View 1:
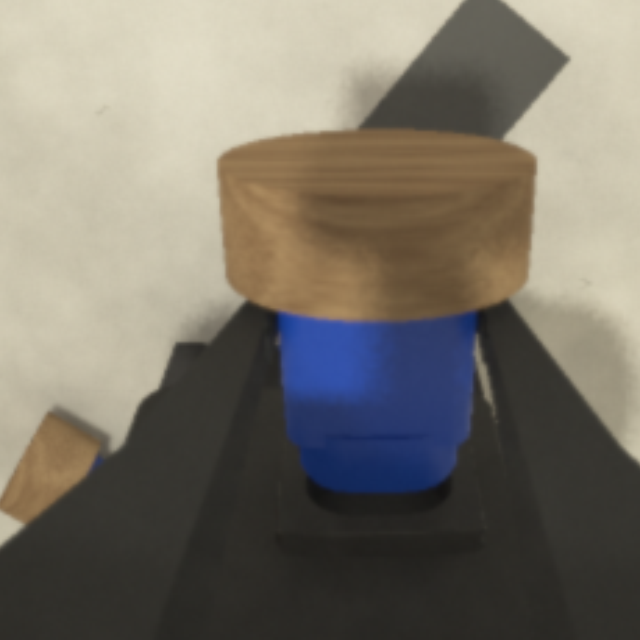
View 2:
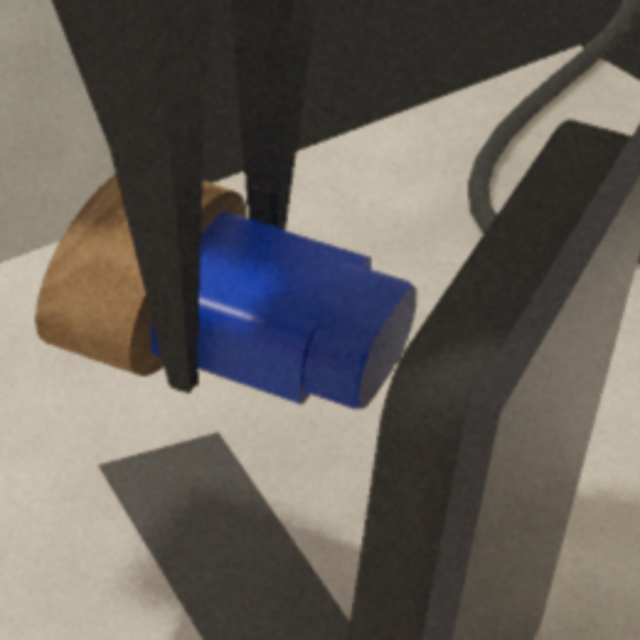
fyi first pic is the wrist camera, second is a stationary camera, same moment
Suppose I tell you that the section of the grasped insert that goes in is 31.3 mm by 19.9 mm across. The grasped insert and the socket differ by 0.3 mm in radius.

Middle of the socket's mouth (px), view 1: [378, 482]
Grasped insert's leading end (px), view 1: [378, 460]
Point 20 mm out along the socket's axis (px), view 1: [378, 412]
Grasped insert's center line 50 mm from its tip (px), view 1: [377, 242]
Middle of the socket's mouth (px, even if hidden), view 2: [441, 388]
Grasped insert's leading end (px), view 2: [388, 347]
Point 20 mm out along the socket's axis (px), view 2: [348, 357]
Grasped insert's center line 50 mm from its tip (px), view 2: [164, 273]
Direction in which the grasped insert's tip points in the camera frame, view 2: [0.89, 0.34, -0.31]
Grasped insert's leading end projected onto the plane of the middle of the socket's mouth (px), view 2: [445, 365]
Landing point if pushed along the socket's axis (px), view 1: [378, 500]
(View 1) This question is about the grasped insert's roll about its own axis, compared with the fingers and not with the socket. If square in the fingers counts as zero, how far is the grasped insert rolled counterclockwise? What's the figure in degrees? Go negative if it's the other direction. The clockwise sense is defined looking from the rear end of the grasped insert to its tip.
1
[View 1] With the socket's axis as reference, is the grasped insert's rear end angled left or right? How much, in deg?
0°
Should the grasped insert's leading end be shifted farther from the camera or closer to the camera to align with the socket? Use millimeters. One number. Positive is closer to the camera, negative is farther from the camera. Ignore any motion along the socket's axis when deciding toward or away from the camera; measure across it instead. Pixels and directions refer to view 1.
-5.8
